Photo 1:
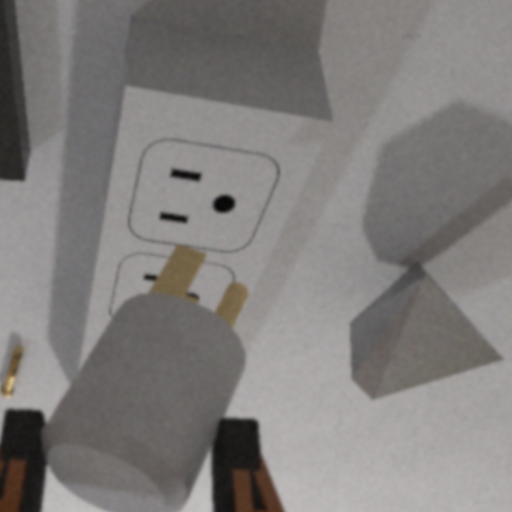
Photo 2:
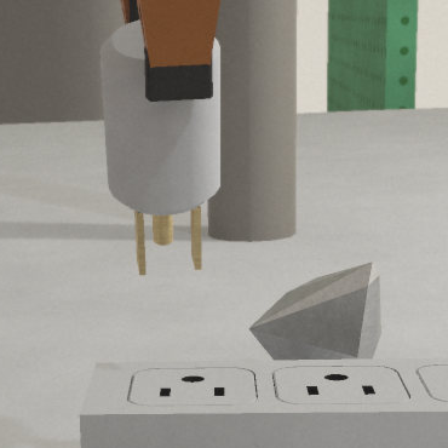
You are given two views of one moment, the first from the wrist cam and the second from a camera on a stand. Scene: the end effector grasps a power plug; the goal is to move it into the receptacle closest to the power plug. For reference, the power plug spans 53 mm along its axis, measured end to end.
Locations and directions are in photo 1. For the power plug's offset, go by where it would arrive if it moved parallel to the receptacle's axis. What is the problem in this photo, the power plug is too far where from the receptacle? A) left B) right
B

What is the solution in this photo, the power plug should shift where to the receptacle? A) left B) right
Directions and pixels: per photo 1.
A

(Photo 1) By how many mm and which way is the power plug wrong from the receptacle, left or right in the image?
1.9 mm right

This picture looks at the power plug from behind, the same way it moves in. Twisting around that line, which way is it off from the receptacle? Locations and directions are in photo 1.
Counterclockwise.

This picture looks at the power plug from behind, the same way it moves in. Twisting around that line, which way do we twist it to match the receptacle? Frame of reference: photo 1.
Clockwise.

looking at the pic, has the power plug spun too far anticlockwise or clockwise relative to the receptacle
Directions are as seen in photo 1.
anticlockwise

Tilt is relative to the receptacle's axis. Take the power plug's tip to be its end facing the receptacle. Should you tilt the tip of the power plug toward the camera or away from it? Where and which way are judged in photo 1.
toward

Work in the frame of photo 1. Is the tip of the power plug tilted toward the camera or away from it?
away

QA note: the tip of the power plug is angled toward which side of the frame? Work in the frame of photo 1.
Right

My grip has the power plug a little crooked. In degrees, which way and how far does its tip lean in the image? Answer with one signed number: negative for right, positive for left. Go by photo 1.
-21°

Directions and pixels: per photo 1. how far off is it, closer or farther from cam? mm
closer, 5.3 mm

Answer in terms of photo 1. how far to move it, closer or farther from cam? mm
farther, 5.3 mm

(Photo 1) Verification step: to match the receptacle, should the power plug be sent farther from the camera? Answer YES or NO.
YES
